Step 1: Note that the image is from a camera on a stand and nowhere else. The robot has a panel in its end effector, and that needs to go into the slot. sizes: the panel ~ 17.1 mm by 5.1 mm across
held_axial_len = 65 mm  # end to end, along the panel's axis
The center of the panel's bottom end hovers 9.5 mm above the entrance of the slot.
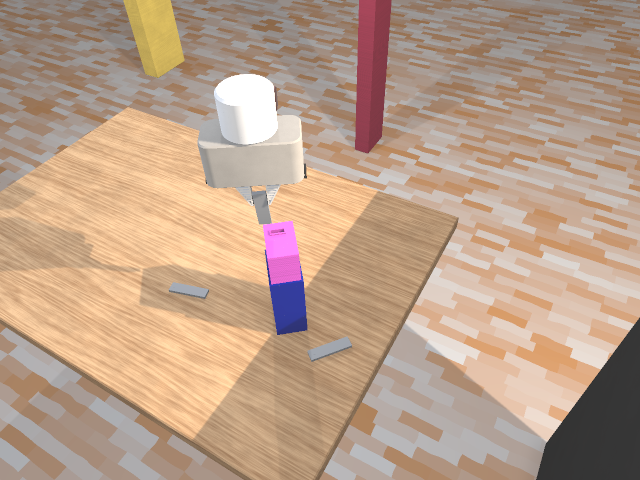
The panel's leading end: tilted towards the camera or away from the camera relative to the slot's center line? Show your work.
If it were straight, the panel would be seen about 47° from end-on
It's seen about 36° from end-on
Its top leans 47 - 36 = 11° towards the camera, so its leading end points away from the camera
Answer: Away
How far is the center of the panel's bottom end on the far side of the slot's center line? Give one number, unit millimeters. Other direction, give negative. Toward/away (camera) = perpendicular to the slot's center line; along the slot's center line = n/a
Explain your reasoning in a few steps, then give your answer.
Leading end at [265, 222], slot at [277, 231]
Gap along the axis ≈ 9.5 mm
Pushed straight in, it lands at [266, 227]
Its miss has a component of 4.8 px away from the camera
Scale that way ≈ 0.52 px/mm
Offset = 4.8 / 0.52 = 9.2 mm
Answer: 9.2
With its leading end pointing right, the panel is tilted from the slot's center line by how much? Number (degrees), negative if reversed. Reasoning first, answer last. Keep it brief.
Leading end at [265, 222]
50 mm back along its center line: [260, 199]
If it were straight, that would be at [261, 194]
The difference has a component of 1.5 px left
At about 0.8 px/mm, that's 1.5 / 0.8 = 1.9 mm
Its top leans asin(1.9 / 50) = 2° that way, so its leading end points right
Answer: 2
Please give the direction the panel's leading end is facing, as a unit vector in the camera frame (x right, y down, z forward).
[0.04, 0.54, 0.84]
